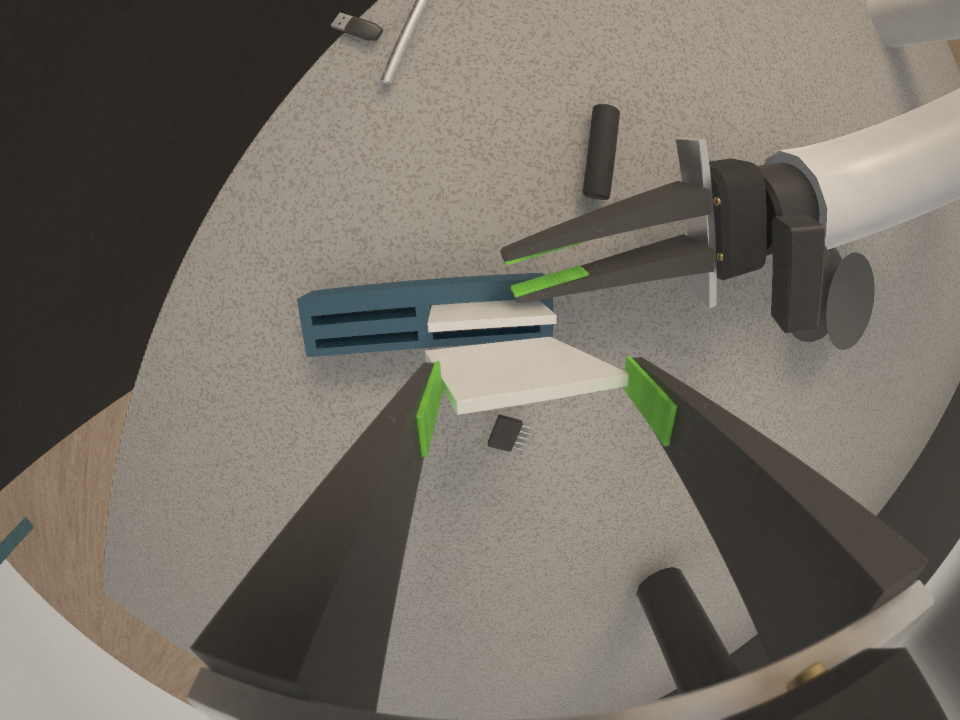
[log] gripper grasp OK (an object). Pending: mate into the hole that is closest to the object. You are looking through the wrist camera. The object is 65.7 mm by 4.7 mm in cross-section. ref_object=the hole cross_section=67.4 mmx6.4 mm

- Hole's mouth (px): (487, 331)
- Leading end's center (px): (490, 347)
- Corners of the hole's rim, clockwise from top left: (432, 329), (540, 322), (540, 332), (433, 339)
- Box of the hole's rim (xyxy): [432, 322, 540, 339]
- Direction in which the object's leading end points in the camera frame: [-0.28, -0.25, 0.93]
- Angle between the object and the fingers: 17.7 deg
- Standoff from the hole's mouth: 47.5 mm
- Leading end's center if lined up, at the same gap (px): (495, 355)
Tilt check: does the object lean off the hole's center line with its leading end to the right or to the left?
Left
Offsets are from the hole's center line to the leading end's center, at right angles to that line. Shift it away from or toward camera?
Away
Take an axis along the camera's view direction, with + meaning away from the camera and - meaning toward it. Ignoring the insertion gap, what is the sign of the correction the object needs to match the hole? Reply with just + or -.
+
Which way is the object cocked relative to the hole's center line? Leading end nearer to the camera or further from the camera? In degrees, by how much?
0.3 deg further
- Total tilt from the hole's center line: 12.6 deg
